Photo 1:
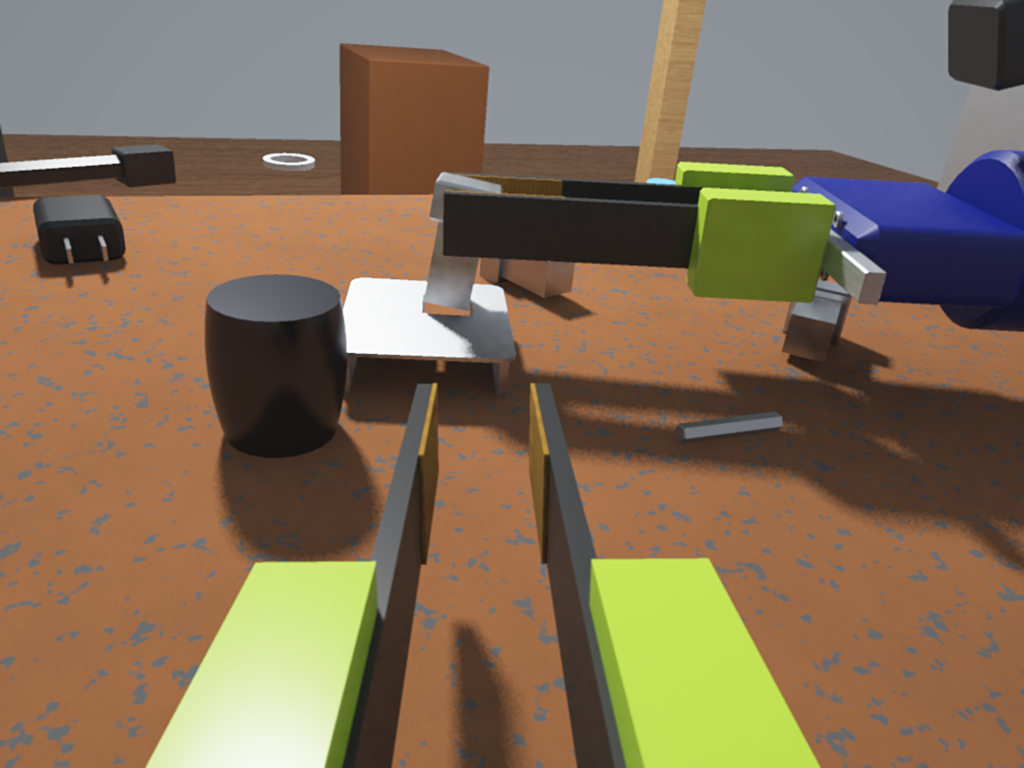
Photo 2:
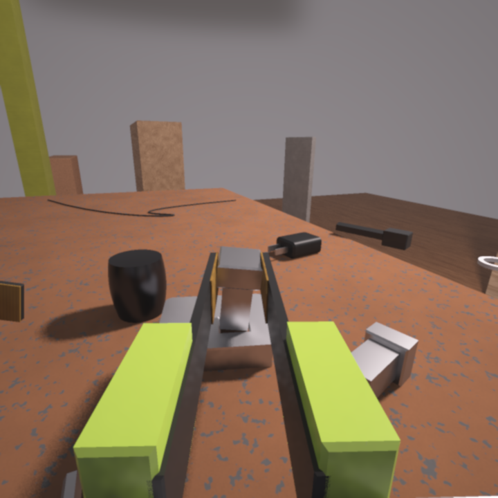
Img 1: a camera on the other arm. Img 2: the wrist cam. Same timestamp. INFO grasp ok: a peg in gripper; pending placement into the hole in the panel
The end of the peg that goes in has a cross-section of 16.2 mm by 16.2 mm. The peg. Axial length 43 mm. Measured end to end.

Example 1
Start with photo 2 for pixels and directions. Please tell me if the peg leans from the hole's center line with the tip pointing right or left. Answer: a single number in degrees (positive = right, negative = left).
-4.9
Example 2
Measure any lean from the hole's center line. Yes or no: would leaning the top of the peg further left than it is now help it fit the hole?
yes
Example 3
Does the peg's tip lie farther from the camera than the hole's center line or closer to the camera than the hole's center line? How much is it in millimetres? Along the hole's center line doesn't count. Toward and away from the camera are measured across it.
0.1 mm farther
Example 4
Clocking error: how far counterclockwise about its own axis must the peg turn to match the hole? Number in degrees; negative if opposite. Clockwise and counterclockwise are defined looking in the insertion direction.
5.3
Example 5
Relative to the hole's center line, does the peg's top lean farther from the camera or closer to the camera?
Closer
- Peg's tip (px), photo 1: (447, 299)
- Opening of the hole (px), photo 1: (447, 304)
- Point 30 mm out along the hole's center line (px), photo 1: (451, 224)
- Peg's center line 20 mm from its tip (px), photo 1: (458, 246)
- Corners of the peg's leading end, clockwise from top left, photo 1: (427, 289), (470, 298), (468, 311), (423, 301)
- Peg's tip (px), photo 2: (233, 320)
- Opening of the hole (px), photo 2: (233, 323)
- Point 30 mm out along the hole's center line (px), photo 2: (233, 276)
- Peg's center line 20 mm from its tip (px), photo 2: (236, 292)
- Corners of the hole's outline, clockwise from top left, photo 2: (219, 316), (246, 315), (249, 330), (220, 332)
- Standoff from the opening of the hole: 1.9 mm
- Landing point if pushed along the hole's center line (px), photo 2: (233, 323)
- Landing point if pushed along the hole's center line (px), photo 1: (447, 304)
